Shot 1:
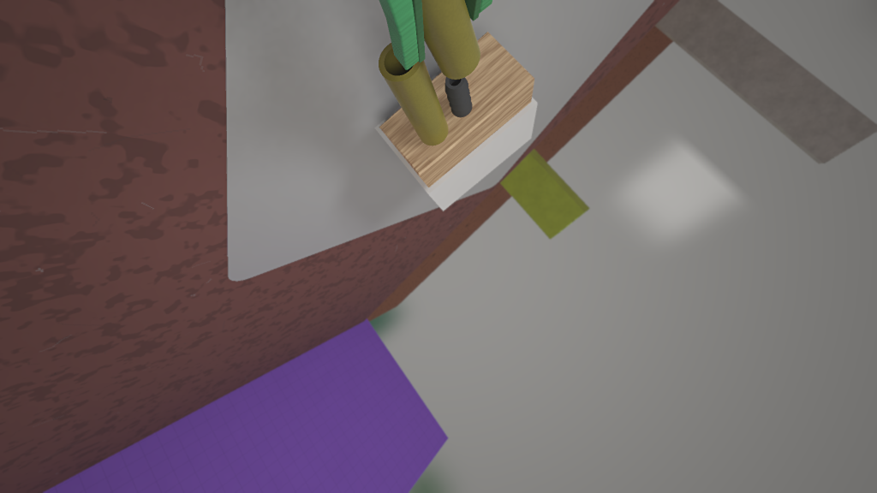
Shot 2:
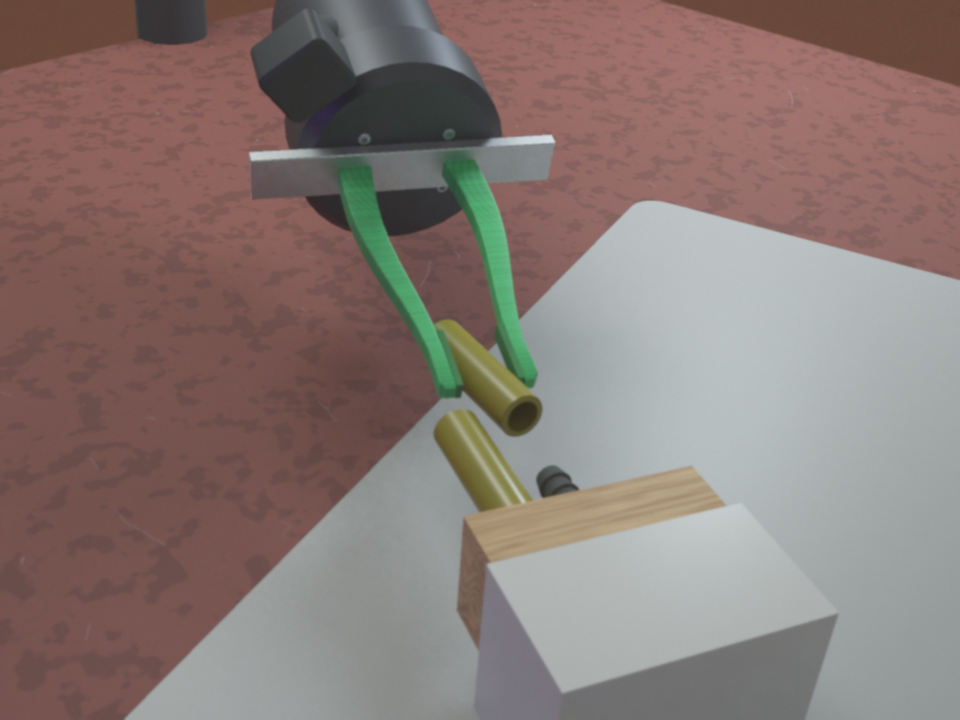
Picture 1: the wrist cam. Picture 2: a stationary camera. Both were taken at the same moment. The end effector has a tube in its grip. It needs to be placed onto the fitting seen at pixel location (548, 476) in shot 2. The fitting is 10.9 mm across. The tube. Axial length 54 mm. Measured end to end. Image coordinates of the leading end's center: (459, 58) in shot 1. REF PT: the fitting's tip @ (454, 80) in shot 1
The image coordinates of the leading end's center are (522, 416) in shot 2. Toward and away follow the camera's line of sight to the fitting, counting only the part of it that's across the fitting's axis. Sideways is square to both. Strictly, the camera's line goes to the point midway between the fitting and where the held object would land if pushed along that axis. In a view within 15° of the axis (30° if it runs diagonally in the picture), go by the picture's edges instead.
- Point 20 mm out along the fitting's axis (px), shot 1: (446, 47)
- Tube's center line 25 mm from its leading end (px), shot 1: (437, 7)
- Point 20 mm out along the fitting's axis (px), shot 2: (522, 439)
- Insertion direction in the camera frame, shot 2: [0.38, 0.53, -0.76]
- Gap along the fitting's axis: 21.3 mm
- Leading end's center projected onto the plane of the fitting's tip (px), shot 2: (551, 455)
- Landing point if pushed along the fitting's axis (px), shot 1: (466, 92)
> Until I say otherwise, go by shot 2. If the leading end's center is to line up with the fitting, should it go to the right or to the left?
Left
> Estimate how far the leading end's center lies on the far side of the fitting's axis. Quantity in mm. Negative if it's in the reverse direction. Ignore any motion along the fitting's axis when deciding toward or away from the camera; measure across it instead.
-6.7
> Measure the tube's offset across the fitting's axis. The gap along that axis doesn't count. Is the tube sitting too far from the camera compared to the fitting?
No
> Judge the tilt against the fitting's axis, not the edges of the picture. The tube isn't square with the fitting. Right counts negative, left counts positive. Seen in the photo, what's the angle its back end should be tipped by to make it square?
-7.3°
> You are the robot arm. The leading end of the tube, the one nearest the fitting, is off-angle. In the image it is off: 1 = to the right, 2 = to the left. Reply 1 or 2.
1
